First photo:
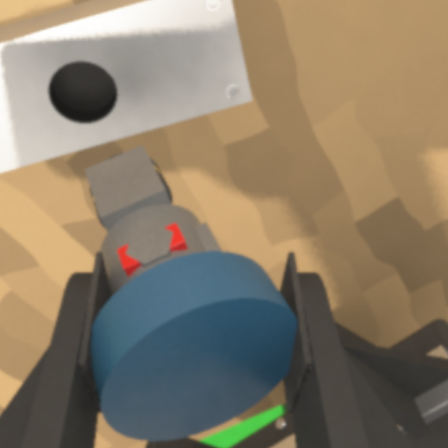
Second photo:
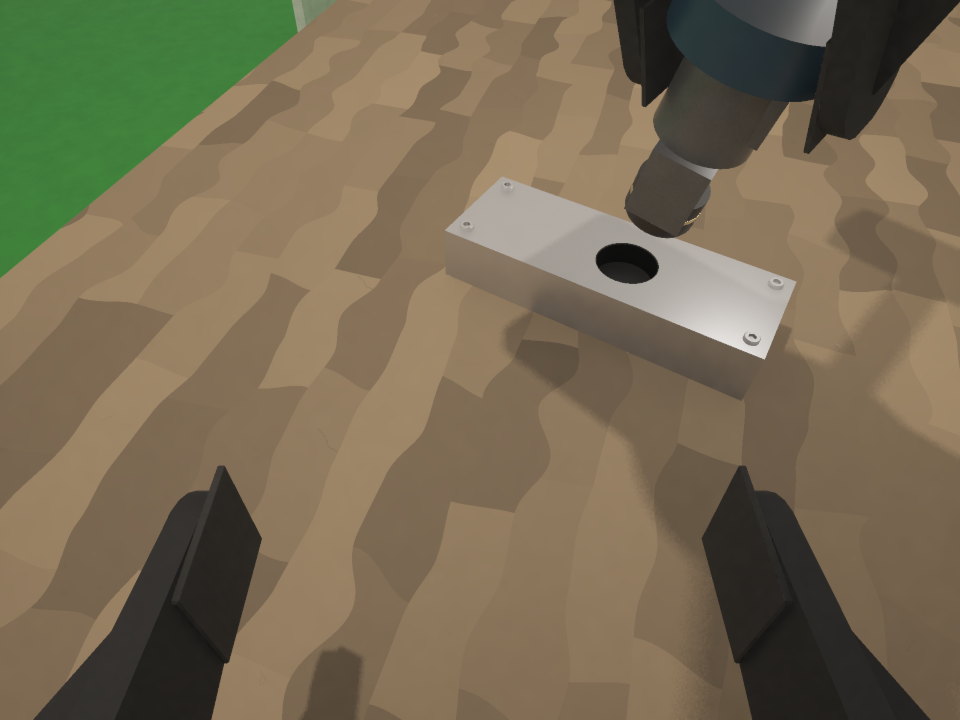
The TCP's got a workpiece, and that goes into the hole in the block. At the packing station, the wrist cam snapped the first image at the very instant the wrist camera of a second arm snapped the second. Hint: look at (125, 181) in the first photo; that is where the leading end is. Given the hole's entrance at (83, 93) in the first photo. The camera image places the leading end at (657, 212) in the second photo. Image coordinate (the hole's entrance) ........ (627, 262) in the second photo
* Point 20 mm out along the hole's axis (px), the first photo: (79, 123)
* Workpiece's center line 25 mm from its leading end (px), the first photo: (150, 241)
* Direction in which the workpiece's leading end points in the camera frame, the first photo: [-0.34, -0.54, 0.77]
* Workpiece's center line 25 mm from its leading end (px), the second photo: (698, 139)
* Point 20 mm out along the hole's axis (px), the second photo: (640, 212)
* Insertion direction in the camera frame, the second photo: [-0.02, 0.65, 0.76]
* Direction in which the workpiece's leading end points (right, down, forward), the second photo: [-0.16, 0.50, 0.85]
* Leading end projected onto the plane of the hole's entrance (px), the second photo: (633, 297)
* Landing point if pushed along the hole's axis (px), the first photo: (124, 126)
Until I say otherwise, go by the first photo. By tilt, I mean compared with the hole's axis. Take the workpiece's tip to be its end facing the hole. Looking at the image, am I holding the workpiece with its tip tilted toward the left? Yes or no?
Yes
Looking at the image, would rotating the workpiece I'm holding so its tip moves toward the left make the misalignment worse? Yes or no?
Yes
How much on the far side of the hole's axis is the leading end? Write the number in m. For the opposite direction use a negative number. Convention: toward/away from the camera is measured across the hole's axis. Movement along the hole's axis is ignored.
0.0103
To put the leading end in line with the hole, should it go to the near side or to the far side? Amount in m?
Near side, 0.0103 m
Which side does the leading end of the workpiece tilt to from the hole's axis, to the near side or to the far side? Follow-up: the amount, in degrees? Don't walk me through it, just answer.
0°
